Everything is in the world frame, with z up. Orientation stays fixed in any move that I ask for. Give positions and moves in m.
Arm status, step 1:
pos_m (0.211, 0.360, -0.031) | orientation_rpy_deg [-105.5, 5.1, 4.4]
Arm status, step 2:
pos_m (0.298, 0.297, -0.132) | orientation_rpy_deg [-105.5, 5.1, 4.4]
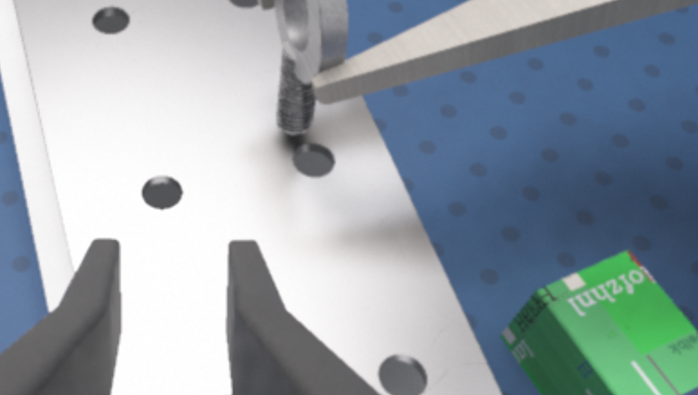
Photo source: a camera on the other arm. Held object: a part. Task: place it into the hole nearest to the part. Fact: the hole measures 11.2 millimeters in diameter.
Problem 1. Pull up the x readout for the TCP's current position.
0.298 m
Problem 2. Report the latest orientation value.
[-105.5, 5.1, 4.4]
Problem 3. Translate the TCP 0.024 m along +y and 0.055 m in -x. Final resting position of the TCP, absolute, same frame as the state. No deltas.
(0.243, 0.321, -0.132)
